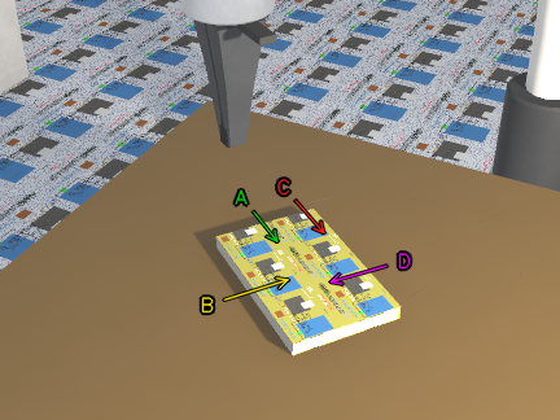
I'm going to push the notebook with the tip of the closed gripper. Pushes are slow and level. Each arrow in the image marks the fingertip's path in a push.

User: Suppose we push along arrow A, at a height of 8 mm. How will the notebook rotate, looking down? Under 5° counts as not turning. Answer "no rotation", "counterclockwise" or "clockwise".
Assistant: no rotation
